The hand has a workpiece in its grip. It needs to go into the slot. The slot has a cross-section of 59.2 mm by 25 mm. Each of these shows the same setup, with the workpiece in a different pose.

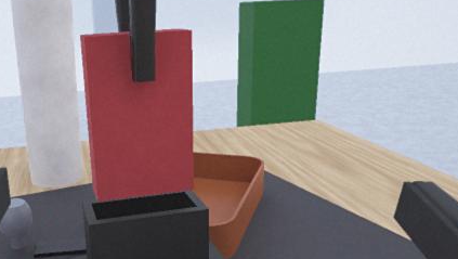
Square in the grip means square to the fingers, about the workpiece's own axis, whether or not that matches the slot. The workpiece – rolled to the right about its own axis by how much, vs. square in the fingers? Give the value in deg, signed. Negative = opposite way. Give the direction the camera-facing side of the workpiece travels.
0

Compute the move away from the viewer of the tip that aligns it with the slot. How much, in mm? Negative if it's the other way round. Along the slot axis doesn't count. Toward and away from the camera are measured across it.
0

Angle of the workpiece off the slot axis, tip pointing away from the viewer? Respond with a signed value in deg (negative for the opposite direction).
0
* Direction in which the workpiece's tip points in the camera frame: [0.05, 0.94, 0.33]
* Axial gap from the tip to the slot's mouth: 10 mm

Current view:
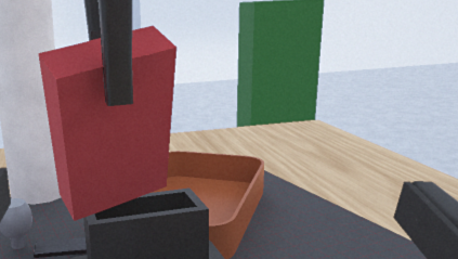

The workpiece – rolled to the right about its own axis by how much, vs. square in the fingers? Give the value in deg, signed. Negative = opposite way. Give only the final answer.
14

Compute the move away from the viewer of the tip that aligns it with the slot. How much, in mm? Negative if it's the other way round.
12

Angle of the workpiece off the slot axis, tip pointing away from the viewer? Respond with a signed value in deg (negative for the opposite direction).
25
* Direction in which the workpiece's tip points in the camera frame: [-0.01, 0.71, 0.70]
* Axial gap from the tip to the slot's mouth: 15 mm

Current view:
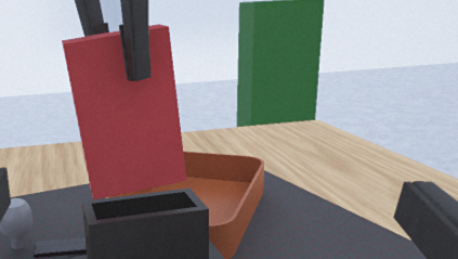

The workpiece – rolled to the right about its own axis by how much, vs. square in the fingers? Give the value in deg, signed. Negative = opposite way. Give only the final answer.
-24

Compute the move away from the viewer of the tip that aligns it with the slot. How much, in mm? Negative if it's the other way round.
-9

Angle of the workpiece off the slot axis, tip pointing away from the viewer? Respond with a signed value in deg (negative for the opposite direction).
2
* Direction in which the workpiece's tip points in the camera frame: [0.14, 0.92, 0.37]
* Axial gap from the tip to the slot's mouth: 10 mm

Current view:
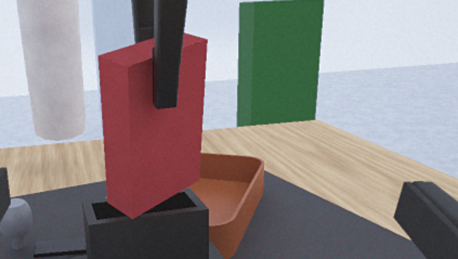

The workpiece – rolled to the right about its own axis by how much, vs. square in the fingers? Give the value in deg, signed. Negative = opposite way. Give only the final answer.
30

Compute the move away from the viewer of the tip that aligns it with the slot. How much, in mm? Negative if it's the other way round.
-6

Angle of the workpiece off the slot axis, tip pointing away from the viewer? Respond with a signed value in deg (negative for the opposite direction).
13
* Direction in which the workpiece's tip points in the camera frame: [0.02, 0.84, 0.54]
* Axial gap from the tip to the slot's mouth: 6 mm

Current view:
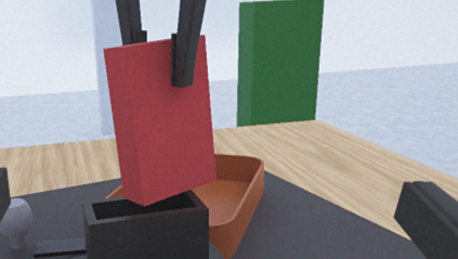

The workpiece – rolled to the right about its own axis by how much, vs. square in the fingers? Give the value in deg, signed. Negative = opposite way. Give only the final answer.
-14

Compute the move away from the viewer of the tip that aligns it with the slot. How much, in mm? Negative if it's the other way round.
-14

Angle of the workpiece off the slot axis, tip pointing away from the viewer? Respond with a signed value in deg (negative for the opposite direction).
-2
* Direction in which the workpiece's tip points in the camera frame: [0.12, 0.95, 0.30]
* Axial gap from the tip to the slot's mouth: 4 mm

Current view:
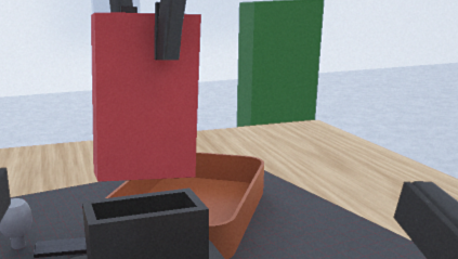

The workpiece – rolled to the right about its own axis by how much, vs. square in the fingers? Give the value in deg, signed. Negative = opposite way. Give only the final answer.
-26

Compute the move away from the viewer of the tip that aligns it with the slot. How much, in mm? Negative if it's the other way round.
0

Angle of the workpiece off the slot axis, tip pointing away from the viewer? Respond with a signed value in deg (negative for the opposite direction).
-5
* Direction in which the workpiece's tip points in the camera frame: [-0.01, 0.97, 0.26]
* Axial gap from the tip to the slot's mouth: 19 mm

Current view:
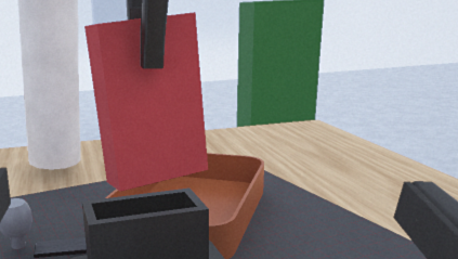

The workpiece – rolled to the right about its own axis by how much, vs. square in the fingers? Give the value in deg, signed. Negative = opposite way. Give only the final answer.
11

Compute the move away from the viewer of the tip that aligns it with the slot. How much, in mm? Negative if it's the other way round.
-3

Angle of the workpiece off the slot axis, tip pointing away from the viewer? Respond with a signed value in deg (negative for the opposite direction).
-3
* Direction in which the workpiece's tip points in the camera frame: [0.12, 0.95, 0.29]
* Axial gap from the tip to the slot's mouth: 17 mm

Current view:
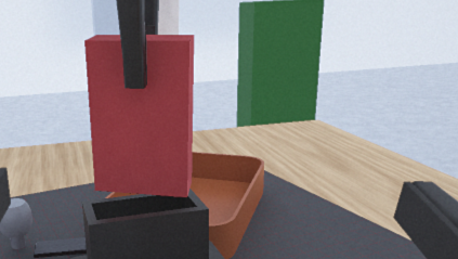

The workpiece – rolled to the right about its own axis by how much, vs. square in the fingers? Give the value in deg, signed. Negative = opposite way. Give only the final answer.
0

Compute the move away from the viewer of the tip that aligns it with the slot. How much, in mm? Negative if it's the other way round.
-12

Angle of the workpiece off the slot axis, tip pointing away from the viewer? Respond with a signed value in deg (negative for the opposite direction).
4
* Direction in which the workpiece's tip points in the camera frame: [0.03, 0.91, 0.40]
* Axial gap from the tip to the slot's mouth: 7 mm
